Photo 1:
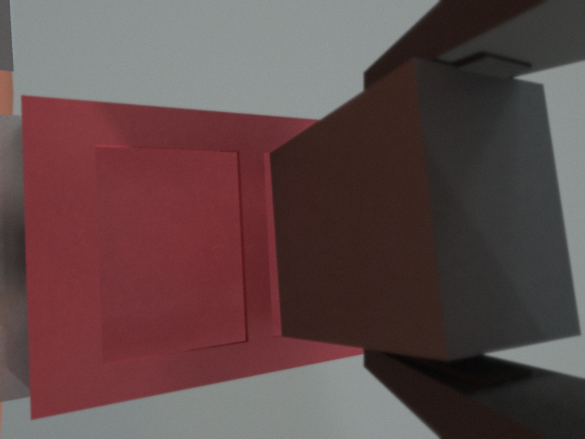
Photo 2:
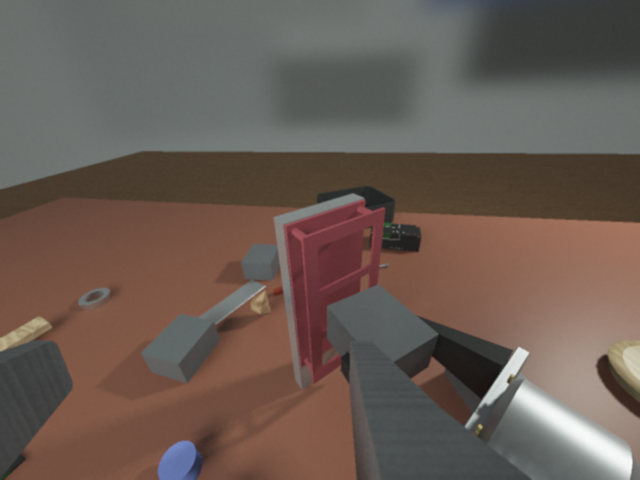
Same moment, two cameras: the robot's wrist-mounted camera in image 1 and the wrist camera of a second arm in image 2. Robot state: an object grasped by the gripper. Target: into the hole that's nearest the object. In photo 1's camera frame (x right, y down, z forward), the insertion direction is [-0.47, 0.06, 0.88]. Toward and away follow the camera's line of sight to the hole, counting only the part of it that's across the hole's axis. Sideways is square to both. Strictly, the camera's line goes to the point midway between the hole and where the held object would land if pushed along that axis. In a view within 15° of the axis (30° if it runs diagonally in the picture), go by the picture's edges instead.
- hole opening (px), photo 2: [346, 302]
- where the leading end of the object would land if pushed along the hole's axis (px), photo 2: [346, 305]
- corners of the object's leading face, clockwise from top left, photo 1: [269, 153], [369, 160], [384, 323], [281, 336]
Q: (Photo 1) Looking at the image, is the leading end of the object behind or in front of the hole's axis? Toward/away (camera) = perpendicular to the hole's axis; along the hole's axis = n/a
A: in front
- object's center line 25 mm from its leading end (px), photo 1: [392, 227]
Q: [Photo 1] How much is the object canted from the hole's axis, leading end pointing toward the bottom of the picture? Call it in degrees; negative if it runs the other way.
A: 5.6
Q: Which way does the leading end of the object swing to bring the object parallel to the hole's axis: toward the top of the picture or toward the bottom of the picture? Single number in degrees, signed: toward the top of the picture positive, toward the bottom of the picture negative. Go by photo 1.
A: 5.6
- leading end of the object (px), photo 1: [329, 241]
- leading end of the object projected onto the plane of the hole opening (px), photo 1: [315, 241]
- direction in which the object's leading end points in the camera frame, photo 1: [-0.46, 0.15, 0.88]
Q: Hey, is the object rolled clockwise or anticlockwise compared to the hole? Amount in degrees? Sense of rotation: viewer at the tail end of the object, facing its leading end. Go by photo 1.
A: 1.6° clockwise
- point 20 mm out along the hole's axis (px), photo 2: [366, 318]
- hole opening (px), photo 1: [324, 241]
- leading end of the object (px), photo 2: [352, 310]
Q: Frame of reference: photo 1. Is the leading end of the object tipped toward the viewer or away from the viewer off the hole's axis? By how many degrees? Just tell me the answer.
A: 0.4° away
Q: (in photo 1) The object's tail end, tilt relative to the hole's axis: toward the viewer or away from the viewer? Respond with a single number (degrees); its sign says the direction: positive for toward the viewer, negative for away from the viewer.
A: 0.4
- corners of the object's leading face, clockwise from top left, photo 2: [327, 305], [378, 284], [374, 314], [326, 337]
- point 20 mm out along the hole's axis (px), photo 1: [369, 239]
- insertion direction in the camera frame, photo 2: [-0.58, -0.39, 0.71]
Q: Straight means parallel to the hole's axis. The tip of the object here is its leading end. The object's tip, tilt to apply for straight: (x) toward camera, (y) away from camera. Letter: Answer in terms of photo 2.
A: x
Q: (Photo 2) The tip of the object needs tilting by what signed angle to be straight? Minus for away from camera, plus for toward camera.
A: +3.0°
